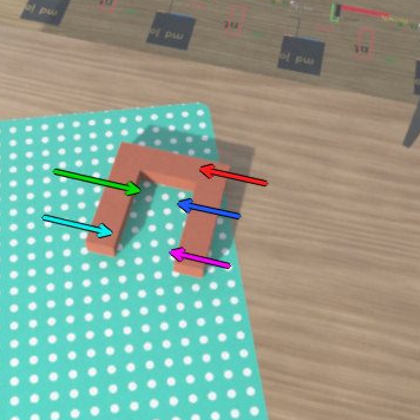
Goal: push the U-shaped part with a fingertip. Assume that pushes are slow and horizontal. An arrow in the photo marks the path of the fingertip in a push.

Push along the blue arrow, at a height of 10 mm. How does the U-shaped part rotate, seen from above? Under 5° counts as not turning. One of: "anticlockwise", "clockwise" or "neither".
neither
